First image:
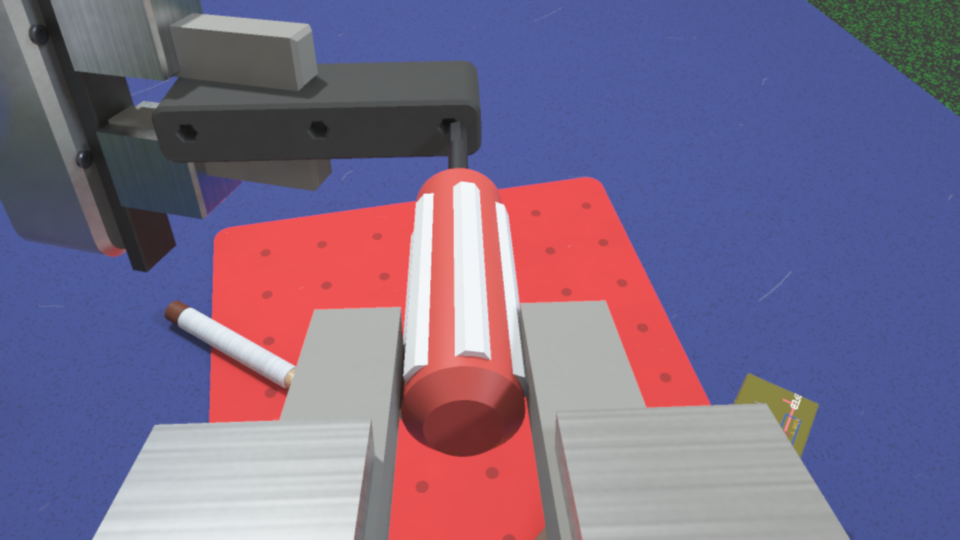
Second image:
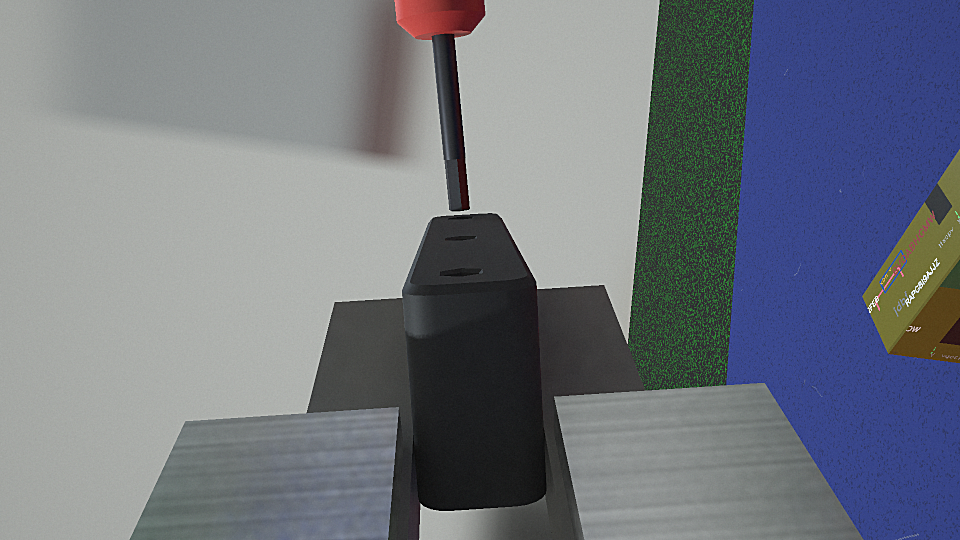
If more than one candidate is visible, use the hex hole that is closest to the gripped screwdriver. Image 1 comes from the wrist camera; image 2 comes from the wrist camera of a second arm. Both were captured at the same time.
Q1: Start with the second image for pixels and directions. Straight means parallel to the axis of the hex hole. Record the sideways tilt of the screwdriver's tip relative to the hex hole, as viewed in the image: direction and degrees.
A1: Right, 2°
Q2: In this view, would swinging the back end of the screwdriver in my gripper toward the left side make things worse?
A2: Yes
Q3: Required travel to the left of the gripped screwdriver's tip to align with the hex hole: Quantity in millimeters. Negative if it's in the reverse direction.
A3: -0.1
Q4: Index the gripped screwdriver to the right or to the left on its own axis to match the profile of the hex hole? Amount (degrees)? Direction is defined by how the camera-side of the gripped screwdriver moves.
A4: left, 12°
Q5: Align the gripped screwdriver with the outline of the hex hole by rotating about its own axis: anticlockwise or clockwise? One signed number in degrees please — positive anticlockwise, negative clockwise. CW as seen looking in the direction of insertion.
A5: -12
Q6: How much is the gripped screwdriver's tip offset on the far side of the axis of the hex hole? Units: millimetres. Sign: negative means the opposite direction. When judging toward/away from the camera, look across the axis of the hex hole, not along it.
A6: 2.0
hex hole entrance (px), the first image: (448, 127)
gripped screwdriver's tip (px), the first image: (457, 129)
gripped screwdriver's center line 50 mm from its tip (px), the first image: (459, 246)
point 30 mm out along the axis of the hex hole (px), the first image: (449, 193)
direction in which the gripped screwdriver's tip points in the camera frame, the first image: [-0.03, -0.57, 0.82]
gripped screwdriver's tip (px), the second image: (459, 210)
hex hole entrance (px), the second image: (460, 218)
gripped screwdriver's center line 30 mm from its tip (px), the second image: (444, 52)
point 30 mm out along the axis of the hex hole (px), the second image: (450, 58)
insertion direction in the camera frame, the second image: [0.06, 0.98, 0.17]
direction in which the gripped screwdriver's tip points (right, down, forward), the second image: [0.09, 0.98, 0.17]
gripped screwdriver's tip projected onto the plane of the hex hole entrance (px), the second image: (460, 217)
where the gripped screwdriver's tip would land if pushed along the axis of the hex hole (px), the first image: (457, 126)
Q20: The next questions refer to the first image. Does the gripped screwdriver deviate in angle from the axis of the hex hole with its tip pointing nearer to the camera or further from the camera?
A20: further
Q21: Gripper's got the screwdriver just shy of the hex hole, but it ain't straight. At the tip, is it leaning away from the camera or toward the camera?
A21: Away
